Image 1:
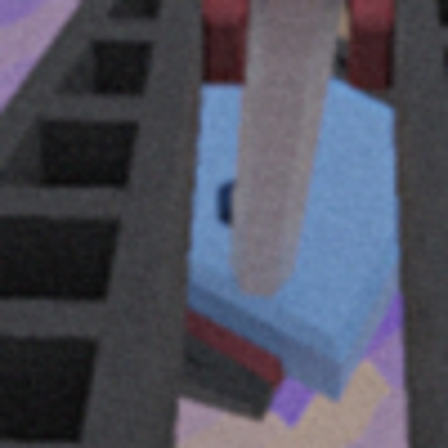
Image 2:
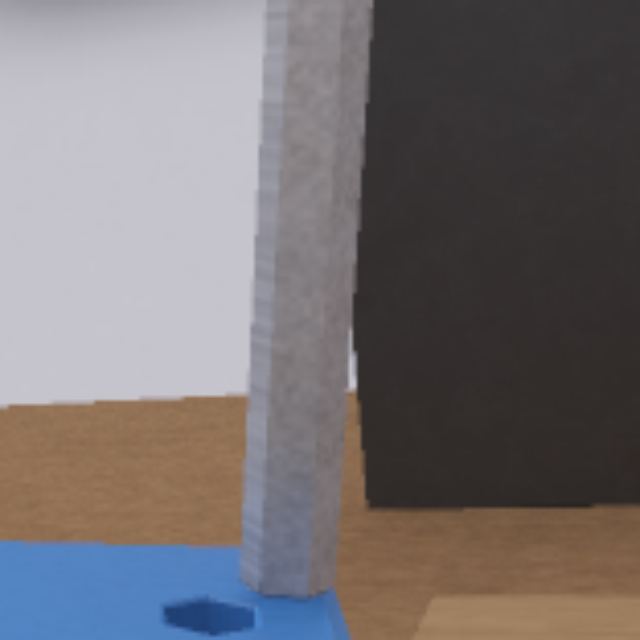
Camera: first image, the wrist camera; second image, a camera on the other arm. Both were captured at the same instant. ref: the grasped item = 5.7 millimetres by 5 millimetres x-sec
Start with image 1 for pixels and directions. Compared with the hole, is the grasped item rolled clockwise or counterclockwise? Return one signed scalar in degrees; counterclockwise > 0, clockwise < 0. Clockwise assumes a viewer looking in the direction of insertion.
20

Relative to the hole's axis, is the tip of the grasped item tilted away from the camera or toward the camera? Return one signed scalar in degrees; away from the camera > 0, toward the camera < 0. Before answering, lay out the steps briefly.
If it were straight, the grasped item would be seen about 17° from end-on
It's seen about 16° from end-on
Its rear end leans 17 - 16 = 1° toward the camera, so its tip points away from the camera
Answer: 1

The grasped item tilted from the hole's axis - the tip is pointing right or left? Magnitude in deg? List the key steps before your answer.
Tip at [261, 268]
50 mm back along its center line: [289, 46]
If it were straight, that would be at [252, 30]
The difference has a component of 36.0 px right
At about 15.8 px/mm, that's 36.0 / 15.8 = 2.3 mm
Its rear end leans asin(2.3 / 50) = 3° that way, so its tip points left
Answer: left, 3 degrees

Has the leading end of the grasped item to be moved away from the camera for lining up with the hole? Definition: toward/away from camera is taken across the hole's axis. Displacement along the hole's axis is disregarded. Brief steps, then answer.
Image 1: tip at [261, 268], hole at [247, 203]
Image 2: tip at [286, 588], hole at [211, 614]
Let g be the gap along the axis, d the offset away from image 1's camera, and s the offset to the right in image 1
s ≈ 1.0 mm
In image 1 it looks -5.7 mm out along the axis: 0.33 g + 0.94 d - 0.01 s = -5.7
In image 2 it looks 1.8 mm out along the axis: 0.94 g - 0.2 d + 0.29 s = 1.8
Solving: g = 0.3 mm, d = -6.2 mm
Answer: yes

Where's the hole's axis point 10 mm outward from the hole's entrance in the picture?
[244, 163]

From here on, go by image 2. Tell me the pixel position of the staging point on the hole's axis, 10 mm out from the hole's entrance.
[219, 447]

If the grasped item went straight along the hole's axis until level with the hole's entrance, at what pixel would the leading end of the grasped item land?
[286, 592]

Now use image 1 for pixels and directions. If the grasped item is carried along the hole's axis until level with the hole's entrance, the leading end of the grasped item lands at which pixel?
[261, 269]
